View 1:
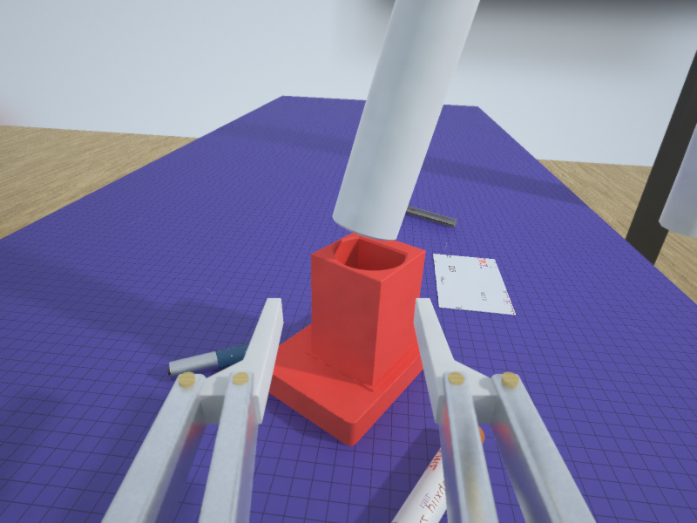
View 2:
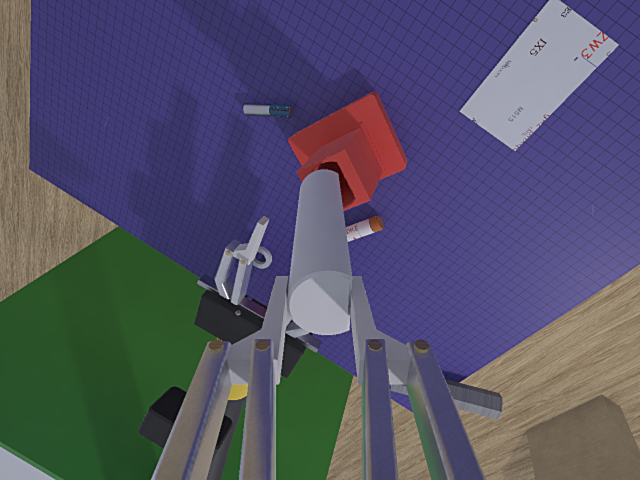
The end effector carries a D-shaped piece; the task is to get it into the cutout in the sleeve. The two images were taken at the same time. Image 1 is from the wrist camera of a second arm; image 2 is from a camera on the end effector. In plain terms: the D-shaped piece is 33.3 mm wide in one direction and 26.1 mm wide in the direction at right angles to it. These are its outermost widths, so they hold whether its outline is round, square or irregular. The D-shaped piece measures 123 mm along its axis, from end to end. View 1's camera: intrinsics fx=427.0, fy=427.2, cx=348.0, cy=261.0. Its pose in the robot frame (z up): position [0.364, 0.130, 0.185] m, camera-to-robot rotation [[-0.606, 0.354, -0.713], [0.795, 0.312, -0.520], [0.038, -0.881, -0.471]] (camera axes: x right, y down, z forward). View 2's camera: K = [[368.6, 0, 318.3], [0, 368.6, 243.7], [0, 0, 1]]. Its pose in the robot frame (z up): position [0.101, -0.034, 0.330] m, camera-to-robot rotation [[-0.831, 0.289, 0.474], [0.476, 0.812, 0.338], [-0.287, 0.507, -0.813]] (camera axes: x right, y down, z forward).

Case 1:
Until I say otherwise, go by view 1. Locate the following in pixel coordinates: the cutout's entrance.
[369, 251]
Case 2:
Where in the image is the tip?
[365, 228]
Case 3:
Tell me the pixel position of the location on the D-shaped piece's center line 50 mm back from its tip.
[399, 122]
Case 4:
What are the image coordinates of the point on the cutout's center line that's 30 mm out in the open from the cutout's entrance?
[373, 193]
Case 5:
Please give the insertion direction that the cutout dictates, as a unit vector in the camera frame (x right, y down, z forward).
[-0.04, 0.88, 0.47]
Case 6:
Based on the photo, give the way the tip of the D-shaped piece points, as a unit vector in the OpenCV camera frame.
[-0.29, 0.90, 0.32]
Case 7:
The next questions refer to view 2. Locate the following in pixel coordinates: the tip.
[323, 192]
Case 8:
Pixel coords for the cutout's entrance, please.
[332, 186]
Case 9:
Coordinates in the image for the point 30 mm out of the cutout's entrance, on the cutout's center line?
[321, 203]
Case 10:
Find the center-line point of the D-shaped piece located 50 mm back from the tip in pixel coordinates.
[324, 224]
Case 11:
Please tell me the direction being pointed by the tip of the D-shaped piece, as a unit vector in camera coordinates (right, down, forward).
[0.00, -0.50, 0.87]
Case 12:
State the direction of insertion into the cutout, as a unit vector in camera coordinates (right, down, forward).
[0.29, -0.51, 0.81]
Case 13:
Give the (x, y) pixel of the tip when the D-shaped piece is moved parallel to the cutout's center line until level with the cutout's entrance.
[328, 185]
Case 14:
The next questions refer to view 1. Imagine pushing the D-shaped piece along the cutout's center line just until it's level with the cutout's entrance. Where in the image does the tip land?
[363, 252]
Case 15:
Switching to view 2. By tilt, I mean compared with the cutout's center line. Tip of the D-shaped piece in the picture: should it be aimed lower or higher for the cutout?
higher
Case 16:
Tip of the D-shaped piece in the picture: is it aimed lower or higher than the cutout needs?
lower
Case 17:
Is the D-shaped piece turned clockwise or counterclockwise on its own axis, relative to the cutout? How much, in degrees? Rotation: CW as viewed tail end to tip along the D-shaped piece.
clockwise, 29°
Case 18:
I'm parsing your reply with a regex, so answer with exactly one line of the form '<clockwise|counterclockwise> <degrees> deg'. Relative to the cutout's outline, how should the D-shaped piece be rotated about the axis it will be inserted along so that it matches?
counterclockwise 29 deg
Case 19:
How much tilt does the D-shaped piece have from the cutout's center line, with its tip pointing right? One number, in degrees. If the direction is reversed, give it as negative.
-17
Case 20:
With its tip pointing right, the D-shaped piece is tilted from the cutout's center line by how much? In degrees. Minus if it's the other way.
-17
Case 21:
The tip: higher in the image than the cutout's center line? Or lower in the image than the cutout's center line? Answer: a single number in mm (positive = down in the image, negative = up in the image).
0
